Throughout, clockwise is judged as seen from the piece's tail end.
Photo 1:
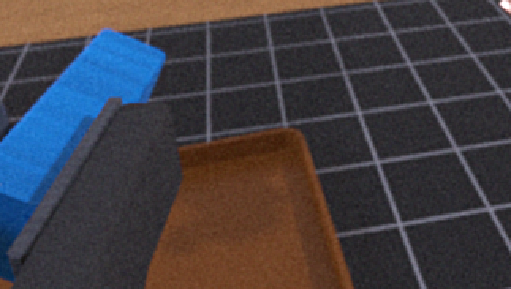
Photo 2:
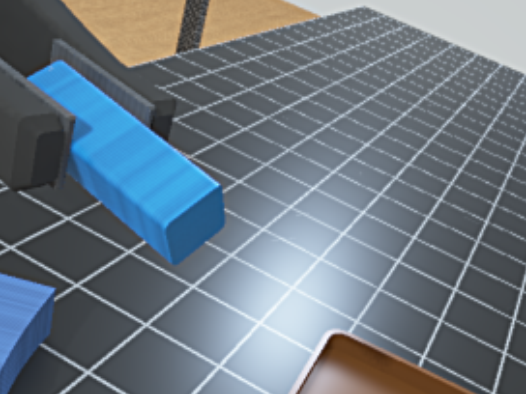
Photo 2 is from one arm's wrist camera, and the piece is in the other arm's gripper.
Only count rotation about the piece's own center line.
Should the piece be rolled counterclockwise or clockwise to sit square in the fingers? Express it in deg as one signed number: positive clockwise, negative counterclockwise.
-28.2
